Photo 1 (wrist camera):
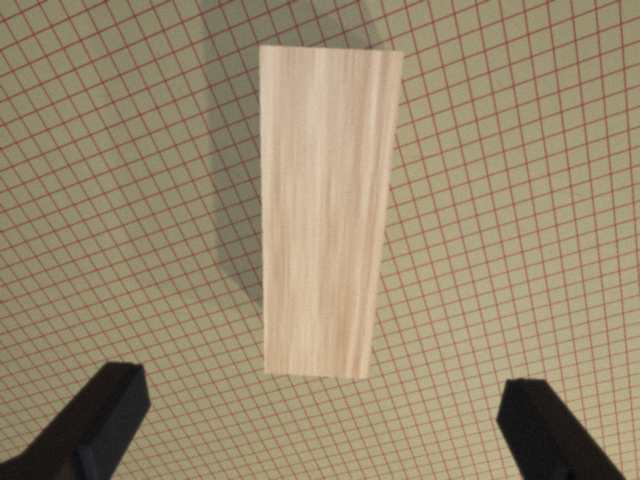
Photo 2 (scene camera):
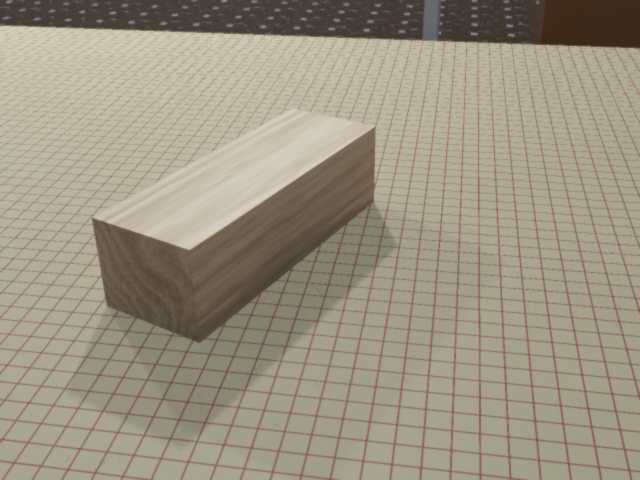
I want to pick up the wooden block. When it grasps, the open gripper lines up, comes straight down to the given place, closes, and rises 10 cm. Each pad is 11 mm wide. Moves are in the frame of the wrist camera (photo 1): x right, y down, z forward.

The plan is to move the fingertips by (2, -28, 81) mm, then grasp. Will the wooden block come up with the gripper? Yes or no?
No
